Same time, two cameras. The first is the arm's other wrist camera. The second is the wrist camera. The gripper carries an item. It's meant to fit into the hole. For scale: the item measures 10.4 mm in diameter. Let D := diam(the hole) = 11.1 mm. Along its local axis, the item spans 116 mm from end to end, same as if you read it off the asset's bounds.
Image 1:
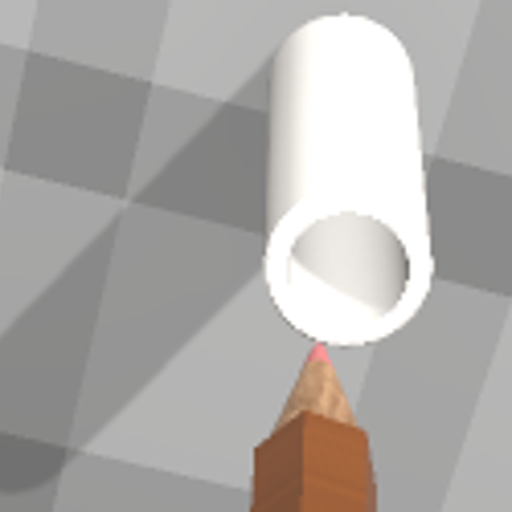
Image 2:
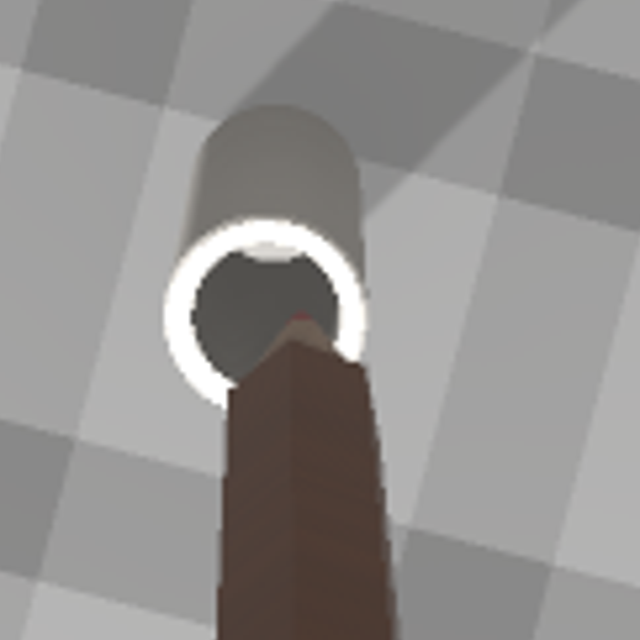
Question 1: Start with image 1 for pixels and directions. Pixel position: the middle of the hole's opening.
(347, 271)

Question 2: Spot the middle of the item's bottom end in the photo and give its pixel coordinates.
(318, 349)

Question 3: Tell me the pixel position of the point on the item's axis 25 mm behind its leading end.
(315, 478)

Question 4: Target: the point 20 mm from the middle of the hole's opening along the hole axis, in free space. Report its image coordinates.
(351, 370)

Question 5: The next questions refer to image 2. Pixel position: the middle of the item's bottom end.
(301, 318)

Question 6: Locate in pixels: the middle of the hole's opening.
(266, 316)

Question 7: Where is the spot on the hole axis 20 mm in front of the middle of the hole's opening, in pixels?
(261, 388)

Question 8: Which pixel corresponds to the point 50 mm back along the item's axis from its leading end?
(308, 563)

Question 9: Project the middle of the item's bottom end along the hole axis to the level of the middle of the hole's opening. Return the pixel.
(302, 282)

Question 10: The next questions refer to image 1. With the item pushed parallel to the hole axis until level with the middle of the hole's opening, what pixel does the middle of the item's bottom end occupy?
(317, 297)

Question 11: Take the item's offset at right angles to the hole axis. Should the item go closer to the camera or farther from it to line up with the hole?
Closer

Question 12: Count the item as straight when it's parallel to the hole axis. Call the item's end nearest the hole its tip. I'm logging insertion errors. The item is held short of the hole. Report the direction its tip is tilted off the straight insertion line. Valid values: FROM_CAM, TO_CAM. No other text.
FROM_CAM

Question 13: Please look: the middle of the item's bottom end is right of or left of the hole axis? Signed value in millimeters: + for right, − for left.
-2.7

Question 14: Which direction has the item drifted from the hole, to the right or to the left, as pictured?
It has drifted to the left.
